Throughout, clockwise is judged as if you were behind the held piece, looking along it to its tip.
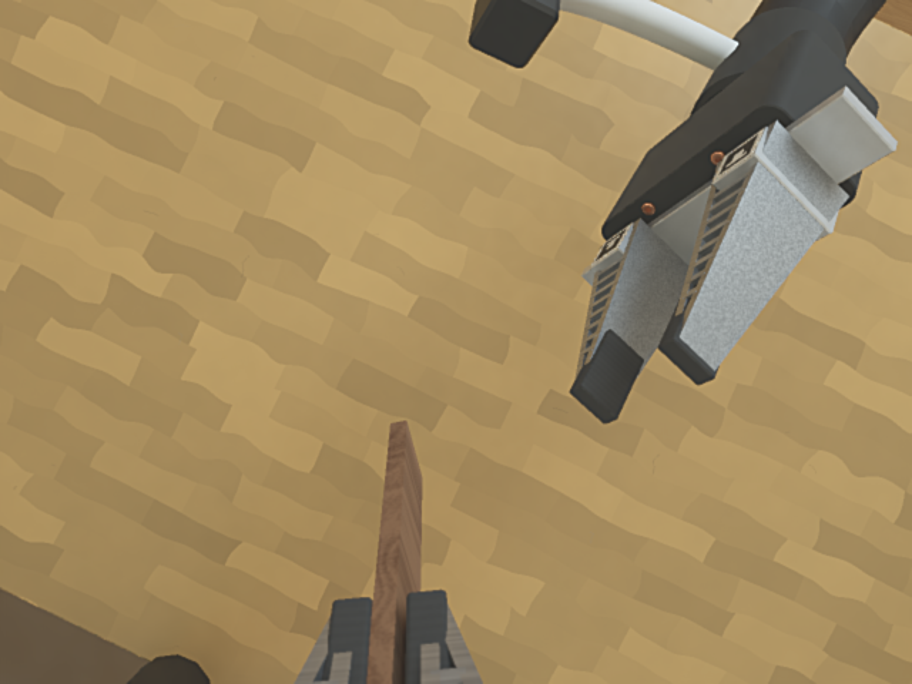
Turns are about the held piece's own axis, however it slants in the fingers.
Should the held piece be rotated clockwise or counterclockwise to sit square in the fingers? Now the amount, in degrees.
7° clockwise

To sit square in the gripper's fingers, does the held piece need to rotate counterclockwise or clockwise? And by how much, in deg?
7° clockwise
